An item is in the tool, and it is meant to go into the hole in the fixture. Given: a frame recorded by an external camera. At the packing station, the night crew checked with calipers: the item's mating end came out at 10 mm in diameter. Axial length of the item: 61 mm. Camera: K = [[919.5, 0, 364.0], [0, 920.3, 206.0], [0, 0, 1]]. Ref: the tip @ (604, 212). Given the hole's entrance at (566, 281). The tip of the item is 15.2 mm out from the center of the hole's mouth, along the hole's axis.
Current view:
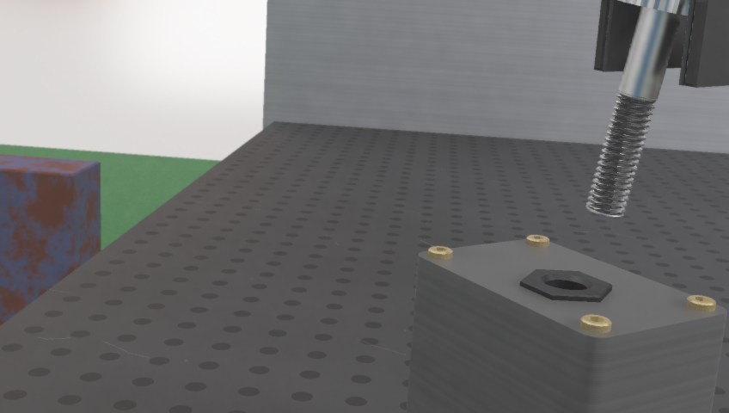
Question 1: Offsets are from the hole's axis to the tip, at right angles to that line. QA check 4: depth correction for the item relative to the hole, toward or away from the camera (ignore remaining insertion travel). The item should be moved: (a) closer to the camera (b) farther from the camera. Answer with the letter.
a

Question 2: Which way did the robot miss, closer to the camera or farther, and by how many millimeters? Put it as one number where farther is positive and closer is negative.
+15.4 mm

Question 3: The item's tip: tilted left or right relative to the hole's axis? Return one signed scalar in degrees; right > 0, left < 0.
-8.4

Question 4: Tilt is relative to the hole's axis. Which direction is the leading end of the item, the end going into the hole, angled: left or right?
left
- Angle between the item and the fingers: 84.3°
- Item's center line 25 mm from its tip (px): (631, 118)

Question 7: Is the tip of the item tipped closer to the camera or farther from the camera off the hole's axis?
Farther

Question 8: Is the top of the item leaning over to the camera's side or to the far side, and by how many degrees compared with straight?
To the camera's side, 2.5 degrees.
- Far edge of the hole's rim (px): (567, 275)
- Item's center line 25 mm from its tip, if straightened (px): (616, 115)

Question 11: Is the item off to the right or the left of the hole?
It's off to the right.

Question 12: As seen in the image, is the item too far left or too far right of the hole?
Too far right
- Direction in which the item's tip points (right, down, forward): [-0.19, 0.93, 0.30]
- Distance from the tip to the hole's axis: 17.0 mm
